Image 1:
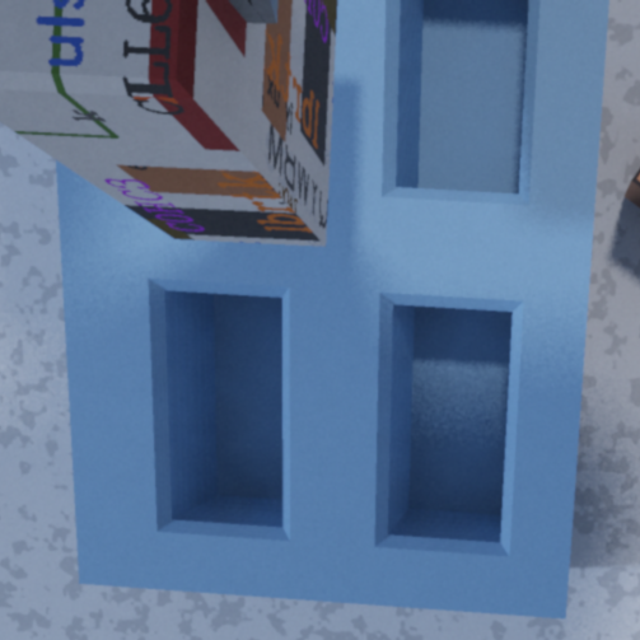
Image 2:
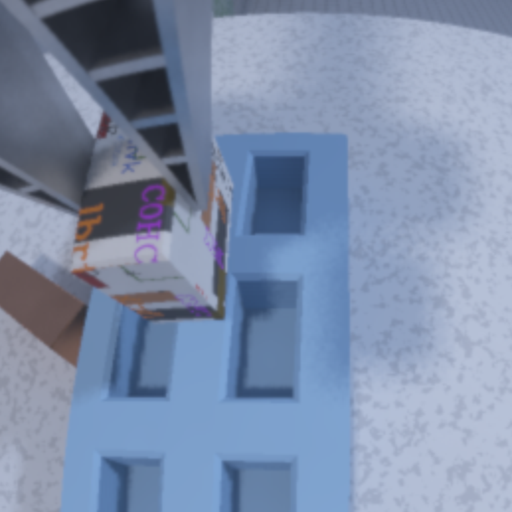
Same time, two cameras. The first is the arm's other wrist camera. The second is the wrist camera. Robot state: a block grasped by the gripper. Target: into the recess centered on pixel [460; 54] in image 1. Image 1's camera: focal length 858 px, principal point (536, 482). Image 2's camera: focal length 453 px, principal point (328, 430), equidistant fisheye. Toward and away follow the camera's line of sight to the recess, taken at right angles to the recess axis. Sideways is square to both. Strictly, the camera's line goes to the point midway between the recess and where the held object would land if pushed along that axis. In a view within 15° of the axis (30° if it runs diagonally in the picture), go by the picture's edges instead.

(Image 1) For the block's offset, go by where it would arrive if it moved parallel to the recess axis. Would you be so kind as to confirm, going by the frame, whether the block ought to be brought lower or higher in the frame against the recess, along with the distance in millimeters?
Higher, 10.8 mm
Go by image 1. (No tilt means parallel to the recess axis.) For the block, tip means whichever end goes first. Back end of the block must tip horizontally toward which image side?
Left
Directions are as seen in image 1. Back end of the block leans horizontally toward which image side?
Right
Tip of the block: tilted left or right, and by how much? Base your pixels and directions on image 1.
Left by 2.5°
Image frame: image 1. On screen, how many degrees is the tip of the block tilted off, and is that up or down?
12.0°, down
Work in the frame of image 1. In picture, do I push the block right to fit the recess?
Yes
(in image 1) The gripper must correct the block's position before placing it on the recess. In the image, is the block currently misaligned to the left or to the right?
To the left
